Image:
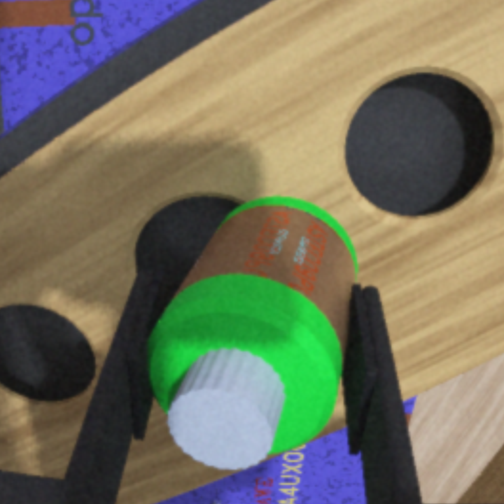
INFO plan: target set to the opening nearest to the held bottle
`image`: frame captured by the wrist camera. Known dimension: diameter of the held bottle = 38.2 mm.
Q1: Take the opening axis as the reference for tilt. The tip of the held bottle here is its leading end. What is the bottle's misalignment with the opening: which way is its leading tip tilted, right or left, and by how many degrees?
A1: Right, 13 degrees

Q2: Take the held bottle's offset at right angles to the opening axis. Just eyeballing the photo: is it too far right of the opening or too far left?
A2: It's too far right.

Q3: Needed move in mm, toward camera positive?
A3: -5.2 mm

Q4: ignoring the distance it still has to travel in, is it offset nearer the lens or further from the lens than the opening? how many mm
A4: nearer the lens, 5.2 mm
